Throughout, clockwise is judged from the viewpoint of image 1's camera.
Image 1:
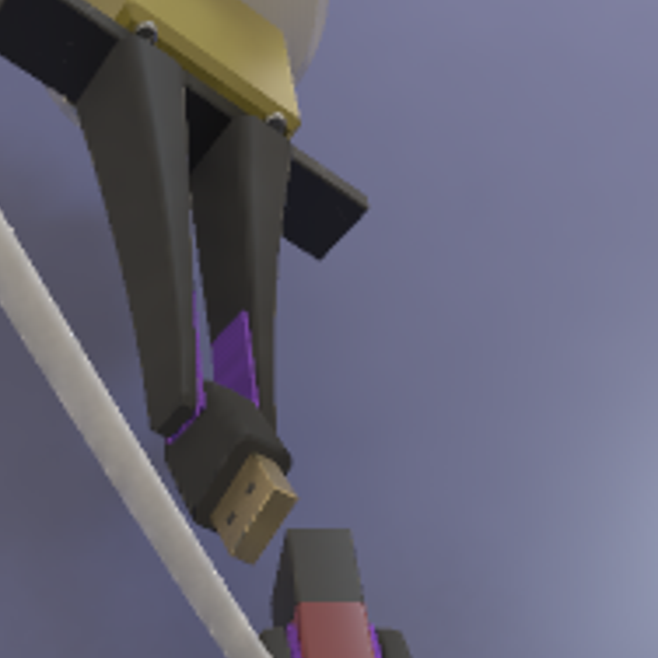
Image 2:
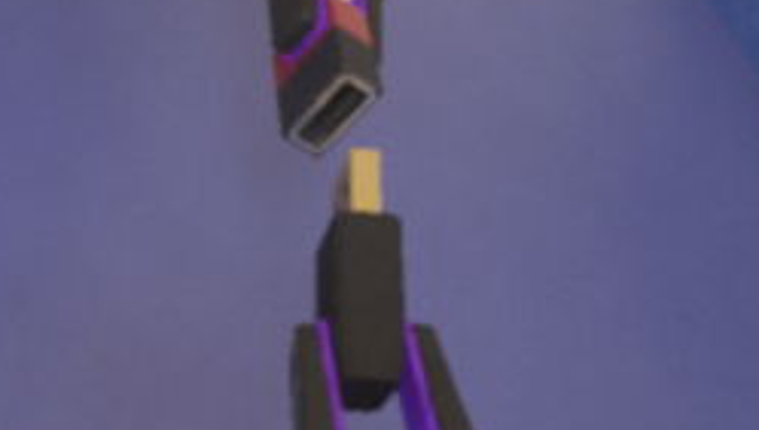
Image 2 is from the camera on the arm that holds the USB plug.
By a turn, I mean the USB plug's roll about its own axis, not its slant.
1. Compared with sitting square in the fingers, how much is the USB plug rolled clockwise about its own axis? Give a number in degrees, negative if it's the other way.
-3.3
